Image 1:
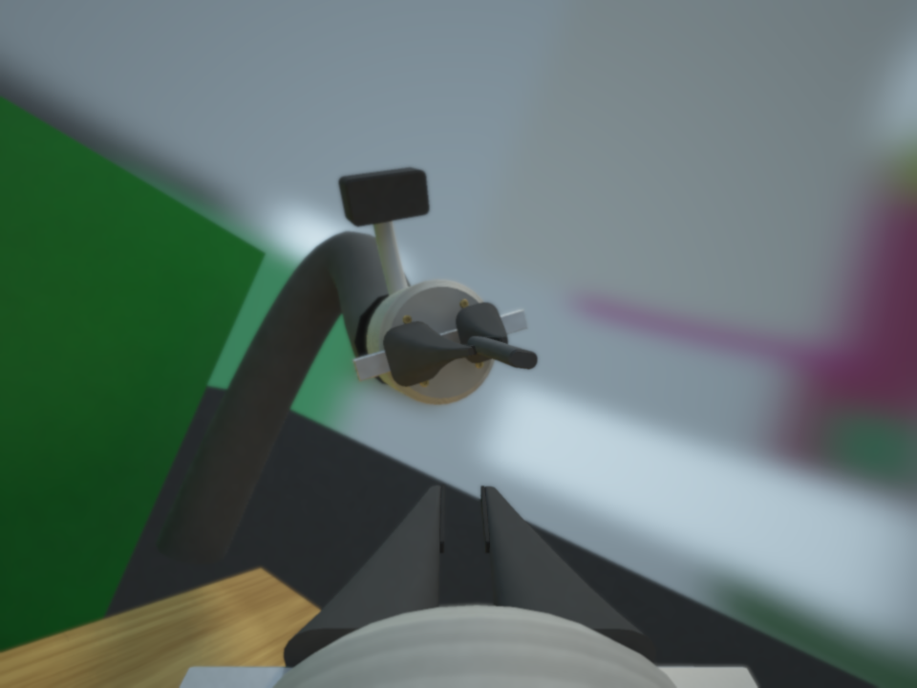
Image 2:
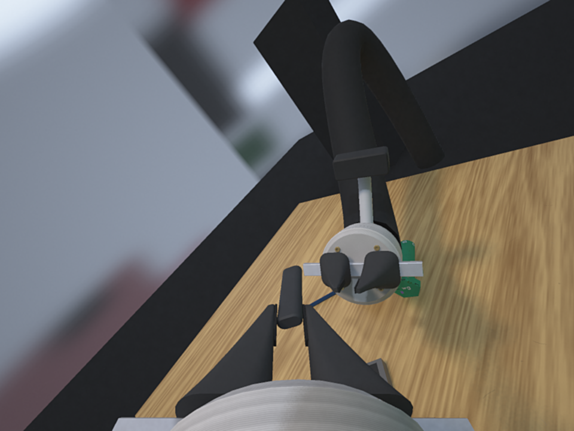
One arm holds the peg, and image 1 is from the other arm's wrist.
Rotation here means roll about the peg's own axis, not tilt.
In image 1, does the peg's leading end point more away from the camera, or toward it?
toward

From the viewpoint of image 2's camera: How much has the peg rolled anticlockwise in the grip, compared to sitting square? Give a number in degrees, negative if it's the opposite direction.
24
